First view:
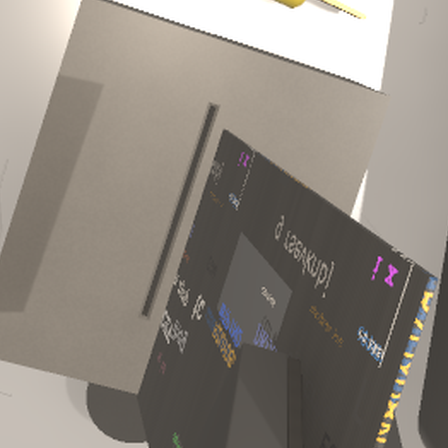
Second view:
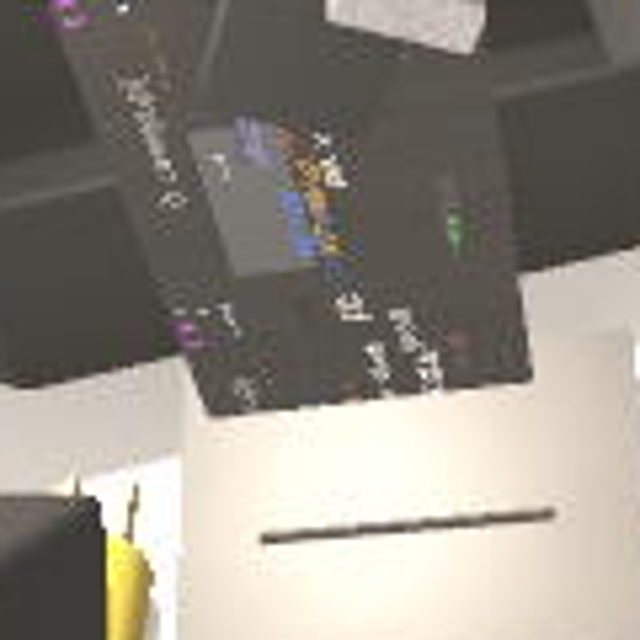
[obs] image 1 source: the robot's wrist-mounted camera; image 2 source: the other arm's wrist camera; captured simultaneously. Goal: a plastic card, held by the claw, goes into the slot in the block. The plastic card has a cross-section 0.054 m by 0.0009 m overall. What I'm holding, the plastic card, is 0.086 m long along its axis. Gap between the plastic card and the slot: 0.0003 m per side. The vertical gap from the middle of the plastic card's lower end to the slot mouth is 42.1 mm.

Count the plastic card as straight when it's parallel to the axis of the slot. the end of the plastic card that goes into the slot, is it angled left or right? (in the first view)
left

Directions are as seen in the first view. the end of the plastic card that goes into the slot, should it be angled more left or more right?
right
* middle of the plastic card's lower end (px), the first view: (182, 263)
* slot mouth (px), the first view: (178, 212)
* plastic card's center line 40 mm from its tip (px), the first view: (227, 350)
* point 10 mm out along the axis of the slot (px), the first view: (178, 223)
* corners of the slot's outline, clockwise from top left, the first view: (209, 109), (215, 110), (148, 314), (142, 312)
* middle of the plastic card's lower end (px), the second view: (371, 399)
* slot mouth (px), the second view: (407, 526)
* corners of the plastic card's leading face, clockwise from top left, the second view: (217, 415), (525, 379), (526, 383), (217, 419)
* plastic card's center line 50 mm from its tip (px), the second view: (306, 157)
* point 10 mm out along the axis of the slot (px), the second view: (400, 499)
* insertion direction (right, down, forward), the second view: [0.04, 0.50, 0.87]
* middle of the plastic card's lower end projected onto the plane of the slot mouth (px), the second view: (400, 527)
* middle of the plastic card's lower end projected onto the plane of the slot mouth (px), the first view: (179, 207)
